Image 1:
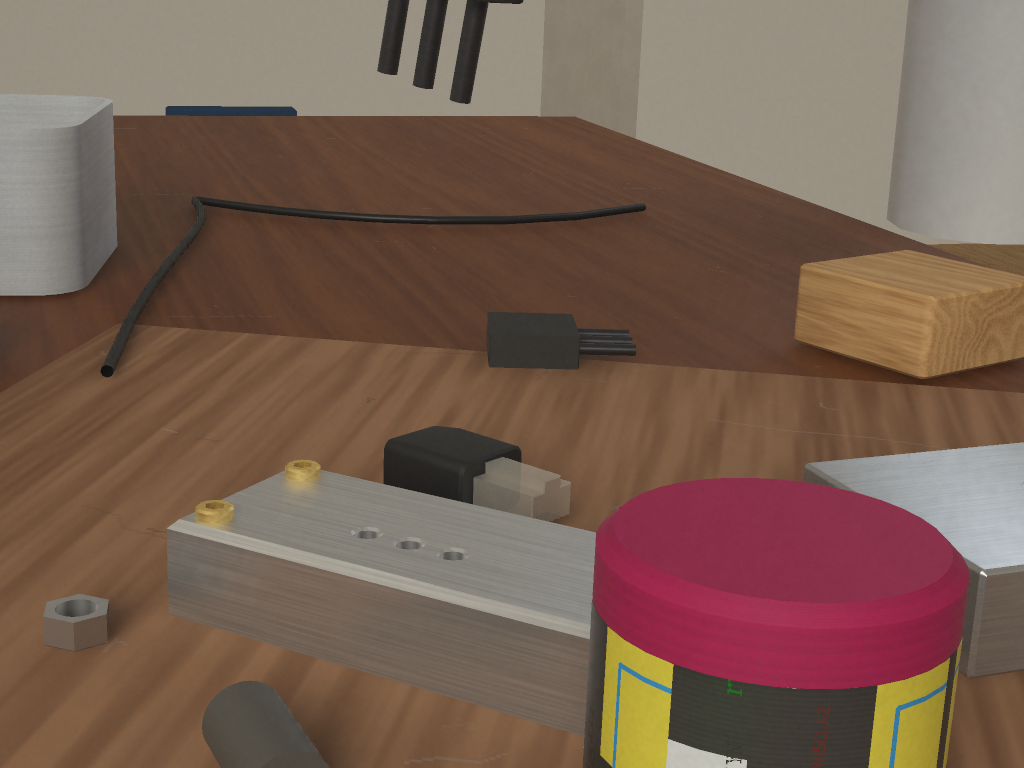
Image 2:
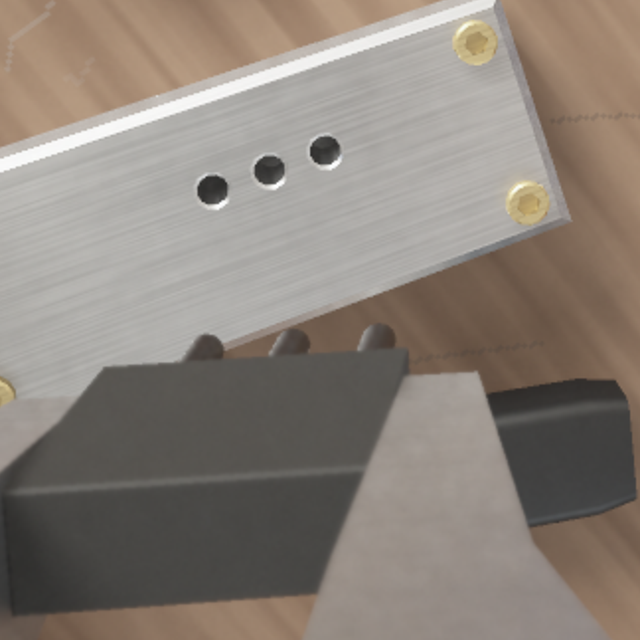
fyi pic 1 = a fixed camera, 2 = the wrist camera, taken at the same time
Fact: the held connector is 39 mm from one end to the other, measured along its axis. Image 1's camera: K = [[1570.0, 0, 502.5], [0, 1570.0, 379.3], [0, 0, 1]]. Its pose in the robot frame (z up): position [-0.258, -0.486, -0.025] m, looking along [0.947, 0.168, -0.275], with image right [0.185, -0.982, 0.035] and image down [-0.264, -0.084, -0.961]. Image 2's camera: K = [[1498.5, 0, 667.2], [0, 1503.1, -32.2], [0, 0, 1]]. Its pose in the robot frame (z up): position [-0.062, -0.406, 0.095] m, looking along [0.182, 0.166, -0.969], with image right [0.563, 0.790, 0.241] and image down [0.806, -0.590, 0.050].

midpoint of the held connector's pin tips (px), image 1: [422, 86]
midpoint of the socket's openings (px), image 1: [409, 543]
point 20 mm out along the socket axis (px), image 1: [411, 422]
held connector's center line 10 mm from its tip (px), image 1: [434, 19]
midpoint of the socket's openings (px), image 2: [269, 170]
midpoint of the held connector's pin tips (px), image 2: [293, 344]
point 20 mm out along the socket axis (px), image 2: [266, 199]
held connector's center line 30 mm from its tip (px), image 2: [222, 484]
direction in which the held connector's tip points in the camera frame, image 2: [-0.07, -0.10, 0.99]
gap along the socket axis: 71 mm
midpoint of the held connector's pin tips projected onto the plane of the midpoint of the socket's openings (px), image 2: [293, 195]
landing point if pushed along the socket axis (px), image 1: [413, 531]
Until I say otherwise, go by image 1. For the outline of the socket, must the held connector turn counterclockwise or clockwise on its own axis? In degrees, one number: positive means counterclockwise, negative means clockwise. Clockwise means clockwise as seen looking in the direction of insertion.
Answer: 15
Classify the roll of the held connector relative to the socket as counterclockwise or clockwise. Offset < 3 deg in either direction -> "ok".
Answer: clockwise
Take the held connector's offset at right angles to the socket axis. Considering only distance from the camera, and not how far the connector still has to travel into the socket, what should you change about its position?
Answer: Move it closer to the camera
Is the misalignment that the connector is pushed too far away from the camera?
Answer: Yes
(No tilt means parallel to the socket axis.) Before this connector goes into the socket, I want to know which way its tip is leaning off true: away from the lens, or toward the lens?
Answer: Away from the lens
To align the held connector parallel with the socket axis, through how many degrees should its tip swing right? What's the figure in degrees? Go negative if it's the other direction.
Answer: 8
